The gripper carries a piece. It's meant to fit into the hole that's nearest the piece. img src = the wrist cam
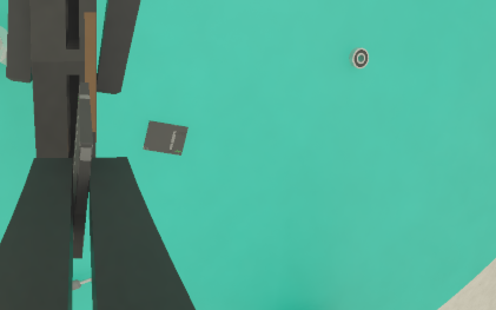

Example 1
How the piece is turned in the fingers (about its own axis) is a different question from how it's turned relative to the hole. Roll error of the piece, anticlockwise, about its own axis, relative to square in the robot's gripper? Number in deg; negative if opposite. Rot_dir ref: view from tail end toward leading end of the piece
-5

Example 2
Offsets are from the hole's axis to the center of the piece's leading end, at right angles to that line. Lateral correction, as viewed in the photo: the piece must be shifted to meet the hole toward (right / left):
Left

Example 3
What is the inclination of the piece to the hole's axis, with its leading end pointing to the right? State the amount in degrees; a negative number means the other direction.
-2

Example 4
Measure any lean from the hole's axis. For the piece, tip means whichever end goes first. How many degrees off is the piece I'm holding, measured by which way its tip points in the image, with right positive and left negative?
-2°

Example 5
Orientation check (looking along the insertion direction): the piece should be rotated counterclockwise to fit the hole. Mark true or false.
True

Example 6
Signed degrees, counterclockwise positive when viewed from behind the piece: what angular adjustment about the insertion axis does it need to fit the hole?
+5

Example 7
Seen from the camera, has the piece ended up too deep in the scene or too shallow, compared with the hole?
Too shallow

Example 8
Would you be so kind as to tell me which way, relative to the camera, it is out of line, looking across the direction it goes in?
Toward the camera
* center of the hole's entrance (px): (73, 121)
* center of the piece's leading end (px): (80, 130)
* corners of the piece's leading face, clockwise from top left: (79, 81), (88, 82), (81, 174), (72, 174)
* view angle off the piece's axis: 24°
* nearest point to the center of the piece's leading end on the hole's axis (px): (71, 138)
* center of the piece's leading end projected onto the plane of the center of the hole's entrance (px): (81, 113)
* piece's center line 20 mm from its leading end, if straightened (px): (77, 171)
